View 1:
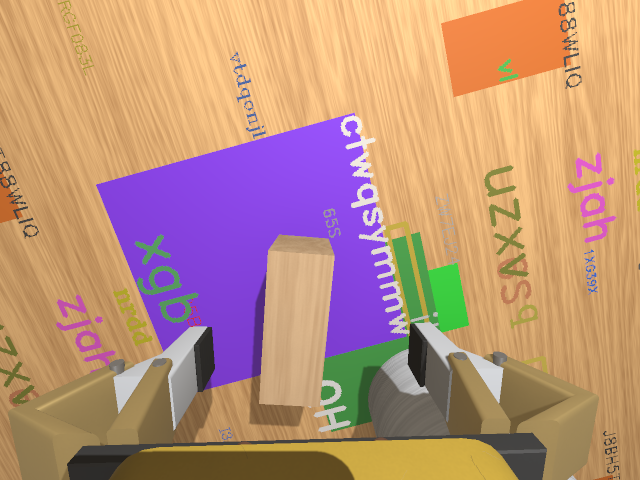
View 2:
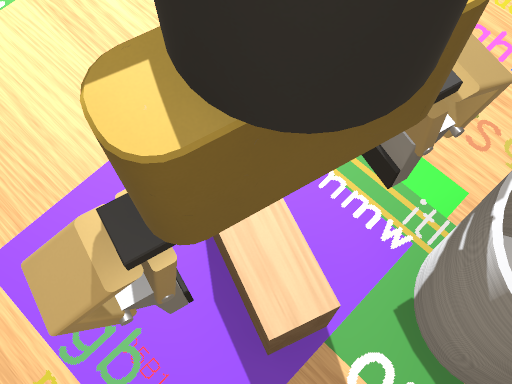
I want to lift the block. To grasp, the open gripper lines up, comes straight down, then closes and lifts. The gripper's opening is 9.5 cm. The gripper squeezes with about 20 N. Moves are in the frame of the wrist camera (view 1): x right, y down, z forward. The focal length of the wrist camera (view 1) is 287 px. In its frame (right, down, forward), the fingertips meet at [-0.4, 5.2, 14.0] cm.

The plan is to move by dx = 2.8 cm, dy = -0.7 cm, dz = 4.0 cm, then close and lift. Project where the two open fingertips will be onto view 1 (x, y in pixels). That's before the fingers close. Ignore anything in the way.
[282, 312] and [433, 309]

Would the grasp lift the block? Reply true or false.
false
